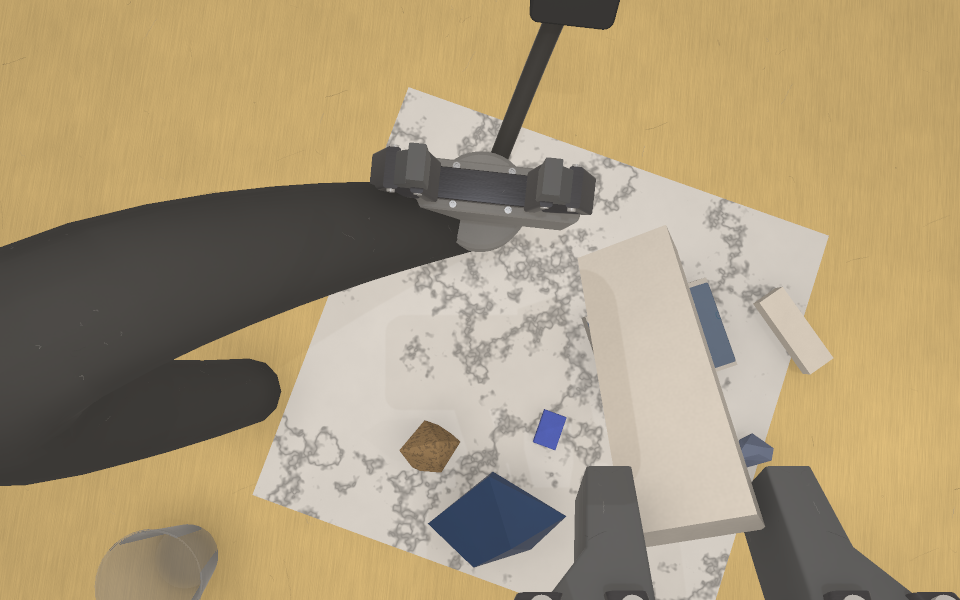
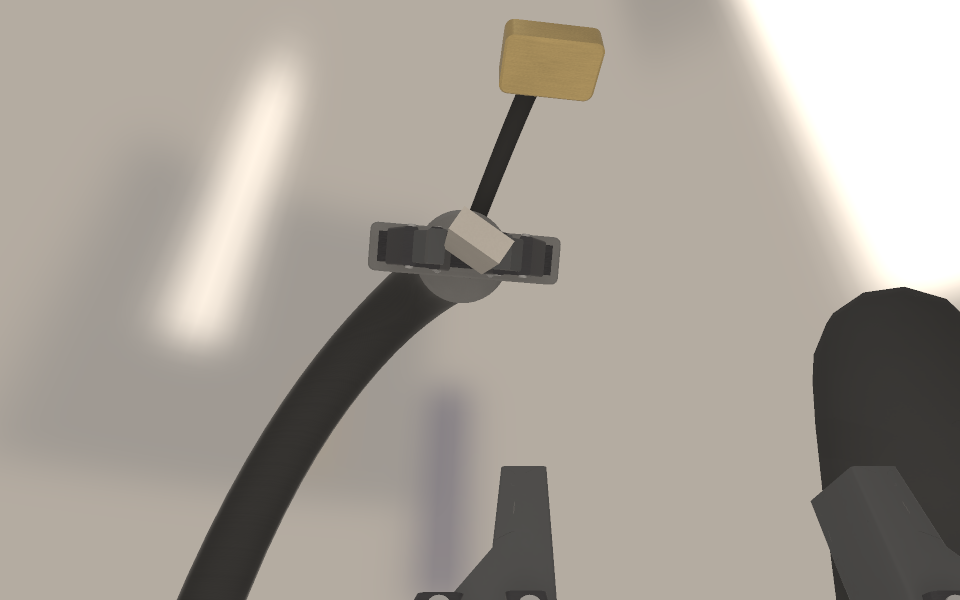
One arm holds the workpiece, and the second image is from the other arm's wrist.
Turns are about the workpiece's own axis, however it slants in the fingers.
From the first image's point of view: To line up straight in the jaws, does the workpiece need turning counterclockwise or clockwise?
clockwise
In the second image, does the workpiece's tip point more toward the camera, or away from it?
toward
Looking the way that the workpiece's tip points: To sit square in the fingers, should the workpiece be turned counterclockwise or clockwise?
clockwise
